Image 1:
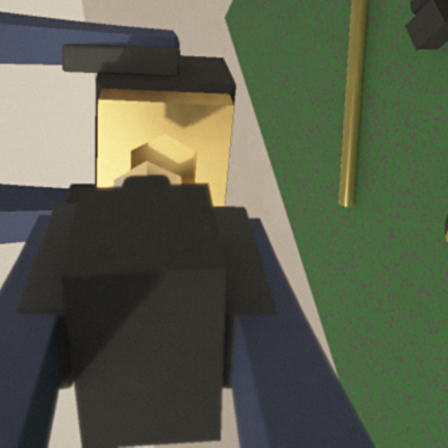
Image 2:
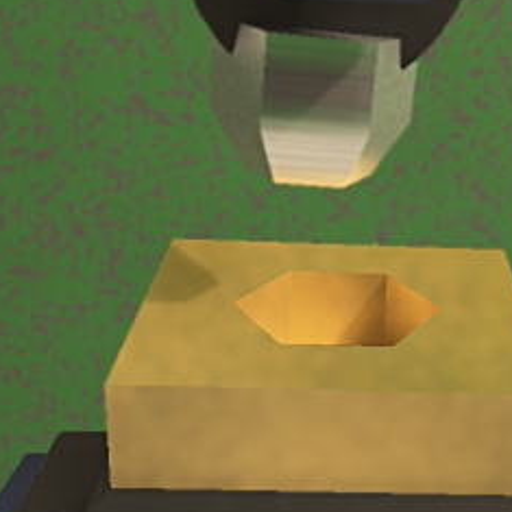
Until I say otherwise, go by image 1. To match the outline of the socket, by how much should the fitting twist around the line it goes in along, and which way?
Clockwise, 4.2°.
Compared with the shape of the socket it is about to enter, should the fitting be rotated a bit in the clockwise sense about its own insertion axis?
Yes
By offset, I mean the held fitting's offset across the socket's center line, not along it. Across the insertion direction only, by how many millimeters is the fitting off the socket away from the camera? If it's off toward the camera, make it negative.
-2.3 mm
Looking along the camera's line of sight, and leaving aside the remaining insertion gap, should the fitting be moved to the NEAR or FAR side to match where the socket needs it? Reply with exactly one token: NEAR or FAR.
FAR
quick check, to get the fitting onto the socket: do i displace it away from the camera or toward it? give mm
away from the camera, 2.3 mm
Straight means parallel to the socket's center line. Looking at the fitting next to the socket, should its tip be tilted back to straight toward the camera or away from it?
Its tip should be tilted back away from the camera.
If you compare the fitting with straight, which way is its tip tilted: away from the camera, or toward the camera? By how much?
Toward the camera, 3.6 degrees
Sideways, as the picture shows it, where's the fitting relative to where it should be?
Too far left
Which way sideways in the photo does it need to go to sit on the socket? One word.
right
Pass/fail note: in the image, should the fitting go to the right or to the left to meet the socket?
To the right
